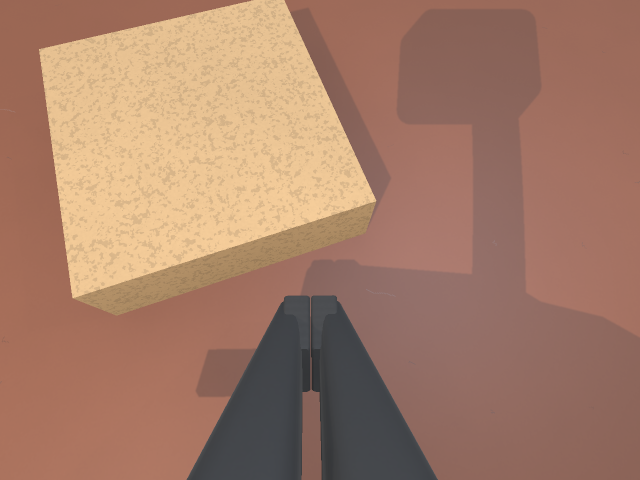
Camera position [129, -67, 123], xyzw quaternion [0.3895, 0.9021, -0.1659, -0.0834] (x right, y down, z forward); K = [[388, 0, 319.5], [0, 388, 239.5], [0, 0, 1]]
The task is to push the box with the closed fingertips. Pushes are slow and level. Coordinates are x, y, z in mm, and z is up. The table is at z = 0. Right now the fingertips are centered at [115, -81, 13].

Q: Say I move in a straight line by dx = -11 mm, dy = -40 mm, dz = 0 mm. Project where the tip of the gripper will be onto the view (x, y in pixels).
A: [243, 204]

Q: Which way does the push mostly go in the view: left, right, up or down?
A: up

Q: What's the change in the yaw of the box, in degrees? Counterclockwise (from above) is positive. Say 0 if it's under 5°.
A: 0

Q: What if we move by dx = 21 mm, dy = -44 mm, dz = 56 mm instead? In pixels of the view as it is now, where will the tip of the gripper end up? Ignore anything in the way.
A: [20, 156]
